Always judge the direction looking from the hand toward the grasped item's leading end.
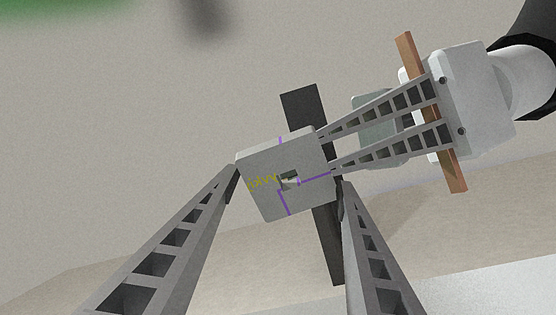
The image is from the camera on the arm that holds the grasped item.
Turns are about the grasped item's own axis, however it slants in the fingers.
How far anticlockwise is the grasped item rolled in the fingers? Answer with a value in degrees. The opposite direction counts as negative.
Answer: 28

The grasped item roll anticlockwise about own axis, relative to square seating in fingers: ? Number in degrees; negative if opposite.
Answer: 28
